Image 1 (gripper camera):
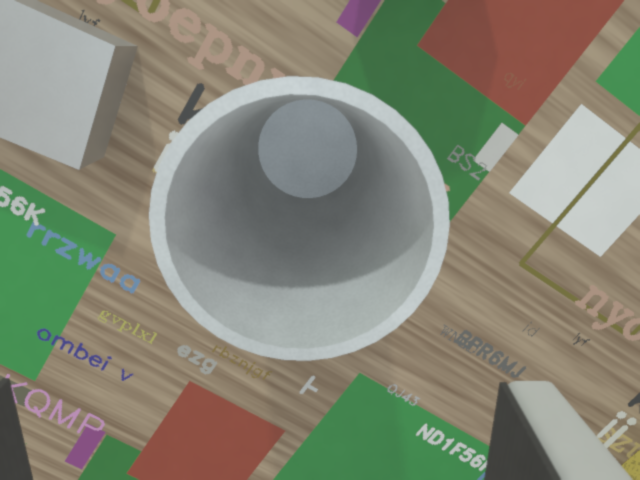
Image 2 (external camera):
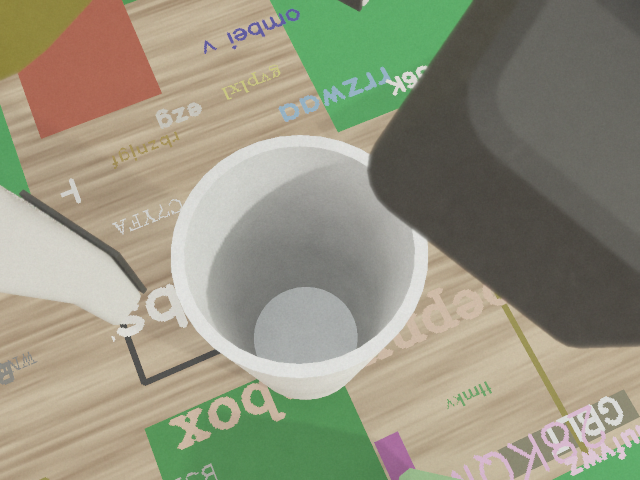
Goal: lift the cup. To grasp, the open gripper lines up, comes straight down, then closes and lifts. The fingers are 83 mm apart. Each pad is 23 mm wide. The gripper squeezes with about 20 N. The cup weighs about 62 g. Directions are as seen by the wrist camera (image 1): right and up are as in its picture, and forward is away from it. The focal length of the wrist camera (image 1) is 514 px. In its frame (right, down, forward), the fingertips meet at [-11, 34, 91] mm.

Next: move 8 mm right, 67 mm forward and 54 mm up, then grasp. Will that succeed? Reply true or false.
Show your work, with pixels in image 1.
Open fingertips: [175, 176] and [444, 178]
Their height above the table: 60 mm
Way in: clear.
The fingers overlap it by 45 mm from their tips.
Width at the pads: 62 mm
Once gripped, the pads press on it about 5° from head-on.
Weight: about 62 g
Center of mass: [305, 177], 2 mm horizontally from the middle of where it's gripped
The pads can hold that.
Answer: true
